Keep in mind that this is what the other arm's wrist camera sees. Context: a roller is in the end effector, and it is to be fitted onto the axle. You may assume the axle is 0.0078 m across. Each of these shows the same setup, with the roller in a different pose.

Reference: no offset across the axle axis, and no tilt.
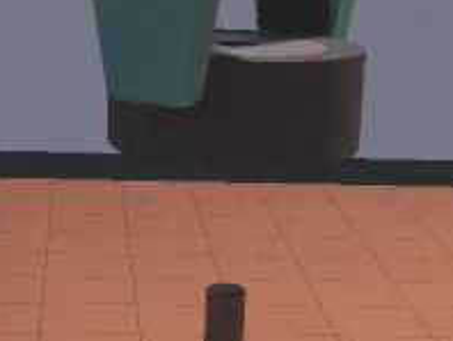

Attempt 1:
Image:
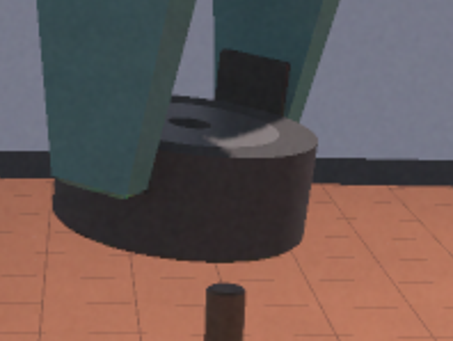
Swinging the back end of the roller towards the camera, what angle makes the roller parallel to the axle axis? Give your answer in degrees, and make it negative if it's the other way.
-3
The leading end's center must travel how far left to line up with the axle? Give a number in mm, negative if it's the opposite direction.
-10
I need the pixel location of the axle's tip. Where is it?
[226, 287]
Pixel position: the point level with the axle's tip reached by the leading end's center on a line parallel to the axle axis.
[175, 293]

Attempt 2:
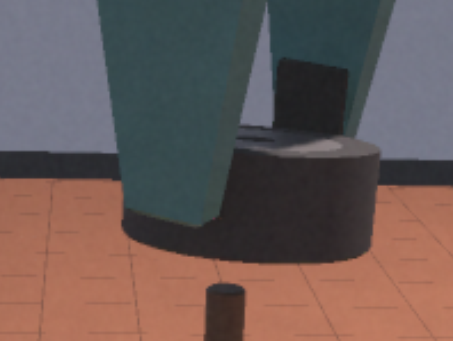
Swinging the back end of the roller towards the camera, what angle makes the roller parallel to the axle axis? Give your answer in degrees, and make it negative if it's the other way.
4
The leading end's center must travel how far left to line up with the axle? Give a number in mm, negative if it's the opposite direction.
3
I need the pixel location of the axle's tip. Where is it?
[226, 287]
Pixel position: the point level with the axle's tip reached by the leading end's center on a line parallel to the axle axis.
[243, 292]

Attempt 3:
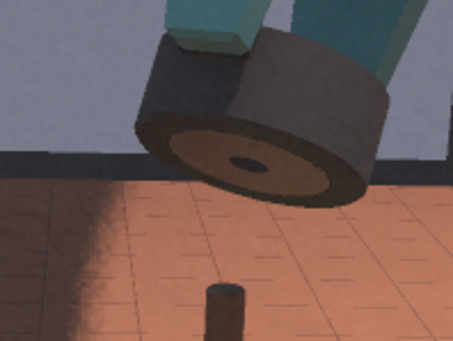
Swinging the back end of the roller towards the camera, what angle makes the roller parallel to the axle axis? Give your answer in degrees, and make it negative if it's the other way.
29
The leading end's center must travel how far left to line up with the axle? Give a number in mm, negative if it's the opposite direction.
3
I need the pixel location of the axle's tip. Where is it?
[226, 287]
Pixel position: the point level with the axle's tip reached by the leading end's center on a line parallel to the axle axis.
[243, 273]

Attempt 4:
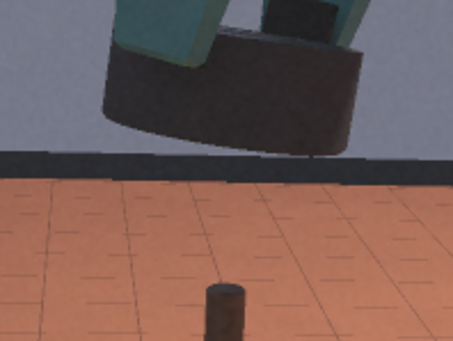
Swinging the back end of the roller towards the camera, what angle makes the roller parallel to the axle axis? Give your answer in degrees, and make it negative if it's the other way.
4
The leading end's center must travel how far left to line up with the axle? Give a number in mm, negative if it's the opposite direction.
-2
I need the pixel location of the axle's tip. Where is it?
[226, 287]
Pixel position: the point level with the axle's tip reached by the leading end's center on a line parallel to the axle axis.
[217, 279]

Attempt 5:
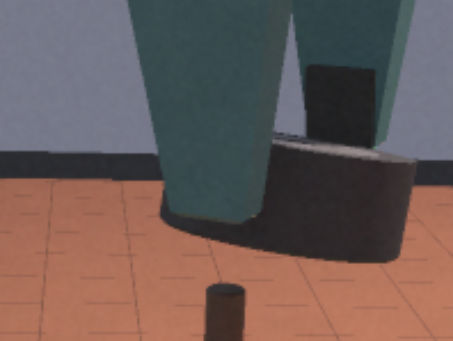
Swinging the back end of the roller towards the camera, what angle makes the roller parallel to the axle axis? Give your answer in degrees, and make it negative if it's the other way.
7
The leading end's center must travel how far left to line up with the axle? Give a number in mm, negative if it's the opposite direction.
10
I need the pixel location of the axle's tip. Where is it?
[226, 287]
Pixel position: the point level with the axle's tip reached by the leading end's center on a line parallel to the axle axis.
[275, 283]

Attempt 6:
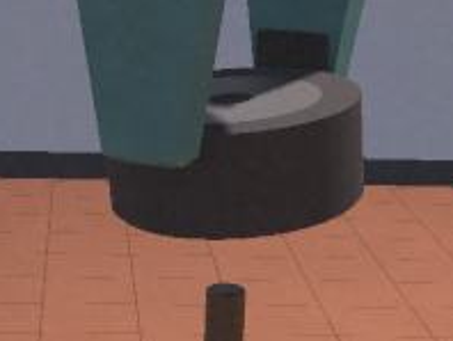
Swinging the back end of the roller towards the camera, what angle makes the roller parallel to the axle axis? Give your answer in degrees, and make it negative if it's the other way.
-5
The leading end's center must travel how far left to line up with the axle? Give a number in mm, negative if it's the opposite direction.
1
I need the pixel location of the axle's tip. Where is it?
[226, 287]
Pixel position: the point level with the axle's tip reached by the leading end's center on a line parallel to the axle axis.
[232, 294]

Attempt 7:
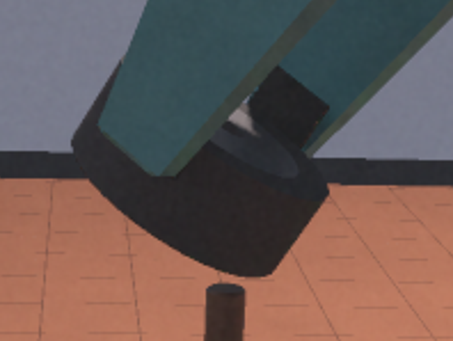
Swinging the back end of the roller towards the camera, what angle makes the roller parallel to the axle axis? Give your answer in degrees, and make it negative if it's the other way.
-7
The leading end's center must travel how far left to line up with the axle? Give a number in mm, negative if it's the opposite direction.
-11
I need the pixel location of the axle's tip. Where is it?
[226, 287]
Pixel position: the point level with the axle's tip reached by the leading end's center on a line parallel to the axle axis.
[171, 275]
